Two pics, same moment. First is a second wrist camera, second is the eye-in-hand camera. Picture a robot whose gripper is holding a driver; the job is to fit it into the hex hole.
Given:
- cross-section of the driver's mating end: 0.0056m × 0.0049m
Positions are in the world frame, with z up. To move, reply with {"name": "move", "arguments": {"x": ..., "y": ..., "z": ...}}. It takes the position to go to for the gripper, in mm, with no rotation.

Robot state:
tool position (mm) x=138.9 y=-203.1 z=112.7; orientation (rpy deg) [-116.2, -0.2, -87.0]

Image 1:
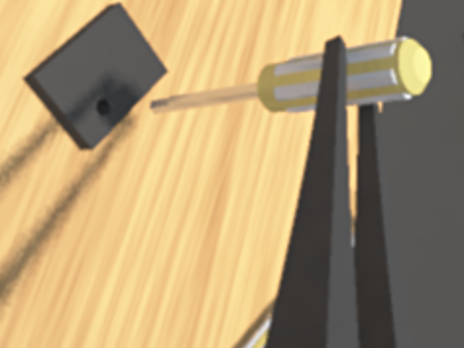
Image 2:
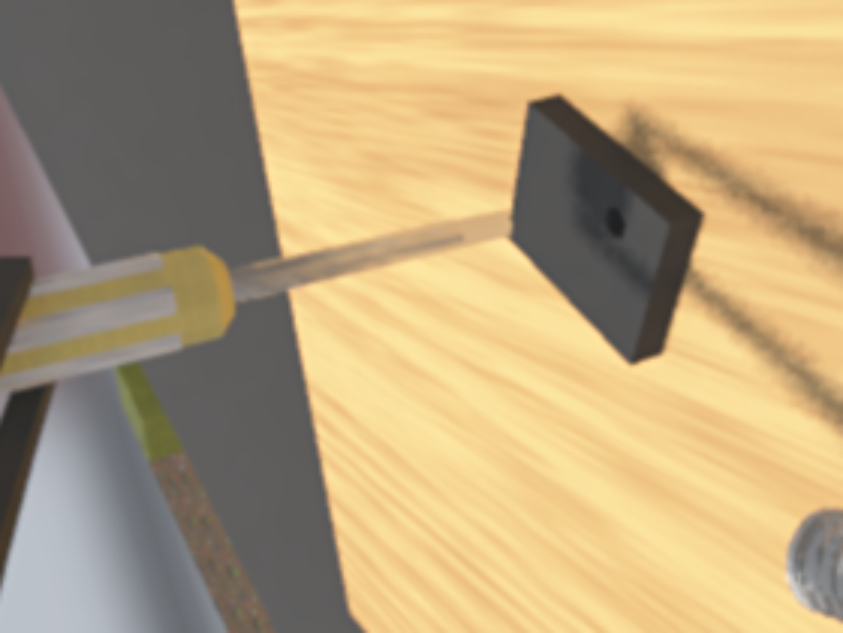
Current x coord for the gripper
138.9 mm
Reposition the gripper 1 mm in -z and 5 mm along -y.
{"name": "move", "arguments": {"x": 138.9, "y": -208.1, "z": 111.7}}
